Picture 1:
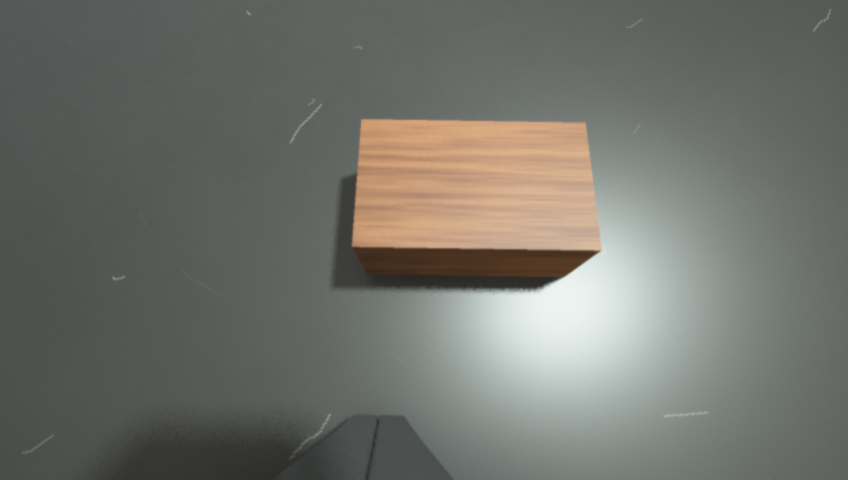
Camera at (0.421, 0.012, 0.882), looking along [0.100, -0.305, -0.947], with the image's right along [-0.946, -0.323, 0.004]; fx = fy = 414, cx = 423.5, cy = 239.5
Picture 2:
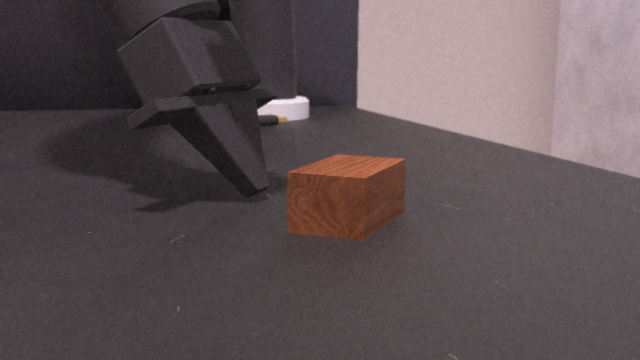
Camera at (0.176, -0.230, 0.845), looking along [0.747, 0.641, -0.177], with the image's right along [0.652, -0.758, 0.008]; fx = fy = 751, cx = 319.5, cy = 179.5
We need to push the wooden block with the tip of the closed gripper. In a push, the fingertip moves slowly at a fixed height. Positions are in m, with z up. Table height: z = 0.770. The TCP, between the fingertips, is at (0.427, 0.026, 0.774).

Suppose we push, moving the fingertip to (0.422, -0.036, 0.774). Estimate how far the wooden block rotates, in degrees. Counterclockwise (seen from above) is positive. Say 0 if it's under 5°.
0
